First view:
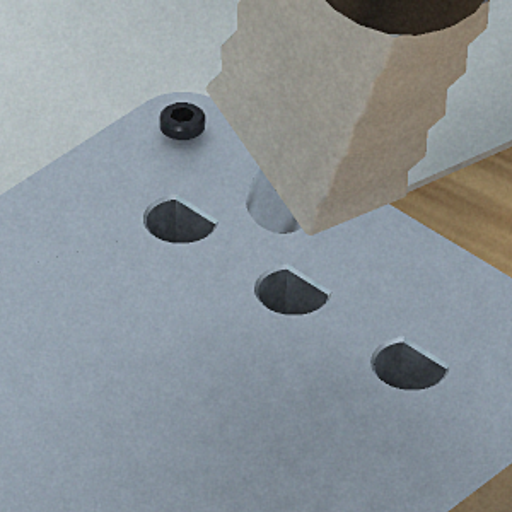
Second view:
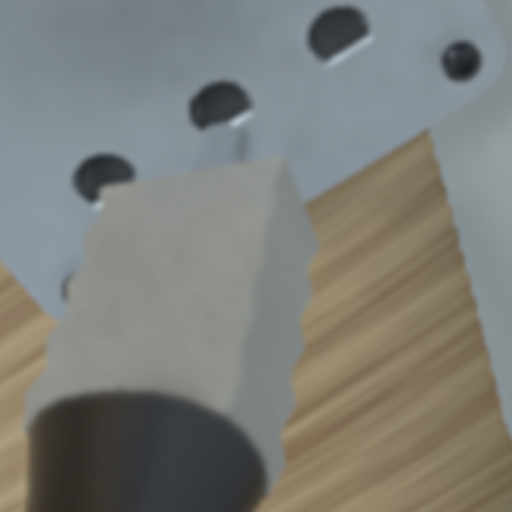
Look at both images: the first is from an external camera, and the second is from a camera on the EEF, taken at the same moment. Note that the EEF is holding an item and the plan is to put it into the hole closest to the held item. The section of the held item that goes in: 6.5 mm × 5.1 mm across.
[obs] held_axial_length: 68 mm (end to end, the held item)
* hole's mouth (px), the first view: (293, 289)
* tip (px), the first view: (278, 206)
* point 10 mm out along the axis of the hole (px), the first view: (295, 211)
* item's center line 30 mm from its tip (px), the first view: (360, 13)
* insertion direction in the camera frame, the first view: [0.02, 0.69, 0.72]
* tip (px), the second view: (227, 148)
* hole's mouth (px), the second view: (221, 111)
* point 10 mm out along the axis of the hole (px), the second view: (234, 156)
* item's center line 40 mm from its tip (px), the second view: (144, 470)
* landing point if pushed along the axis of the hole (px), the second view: (211, 95)
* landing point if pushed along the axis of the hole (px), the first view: (275, 299)
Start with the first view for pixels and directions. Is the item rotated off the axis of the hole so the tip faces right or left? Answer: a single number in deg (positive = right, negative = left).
-13
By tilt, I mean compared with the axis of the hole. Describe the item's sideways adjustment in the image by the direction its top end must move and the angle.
Left, 13°
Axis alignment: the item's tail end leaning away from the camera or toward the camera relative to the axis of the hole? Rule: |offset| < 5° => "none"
toward
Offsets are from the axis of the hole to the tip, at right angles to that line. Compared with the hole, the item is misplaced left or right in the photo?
Left
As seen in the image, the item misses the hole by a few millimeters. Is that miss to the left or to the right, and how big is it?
To the left, 1.7 mm
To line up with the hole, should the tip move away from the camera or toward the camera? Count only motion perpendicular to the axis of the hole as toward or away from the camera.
away
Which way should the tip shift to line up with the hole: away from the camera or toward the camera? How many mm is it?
away, 1.6 mm
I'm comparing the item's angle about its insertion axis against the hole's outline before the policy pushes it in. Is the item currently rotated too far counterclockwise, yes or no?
No.
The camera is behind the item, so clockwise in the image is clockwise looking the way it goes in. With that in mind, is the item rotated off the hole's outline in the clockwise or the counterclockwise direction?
It's rotated off in the clockwise direction.
